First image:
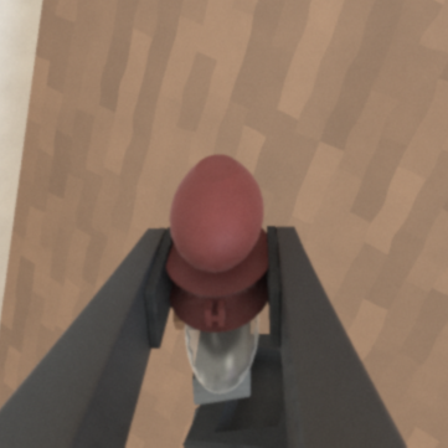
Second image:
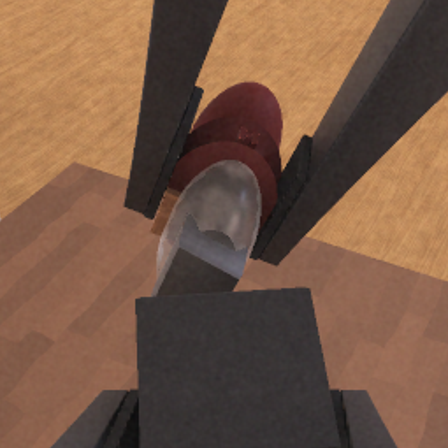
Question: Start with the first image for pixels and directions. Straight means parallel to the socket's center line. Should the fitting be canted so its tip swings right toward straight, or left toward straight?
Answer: Right
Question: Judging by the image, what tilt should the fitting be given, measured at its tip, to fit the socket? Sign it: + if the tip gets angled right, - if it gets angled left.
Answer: 17°
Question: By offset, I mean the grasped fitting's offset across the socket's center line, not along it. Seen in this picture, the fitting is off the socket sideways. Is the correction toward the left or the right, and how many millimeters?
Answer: Toward the right, 6.8 mm
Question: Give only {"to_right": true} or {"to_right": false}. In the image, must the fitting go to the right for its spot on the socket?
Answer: {"to_right": true}
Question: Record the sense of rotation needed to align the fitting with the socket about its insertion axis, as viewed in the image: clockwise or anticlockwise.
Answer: clockwise
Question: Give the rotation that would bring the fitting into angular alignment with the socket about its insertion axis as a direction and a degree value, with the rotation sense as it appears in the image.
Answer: clockwise 18 deg
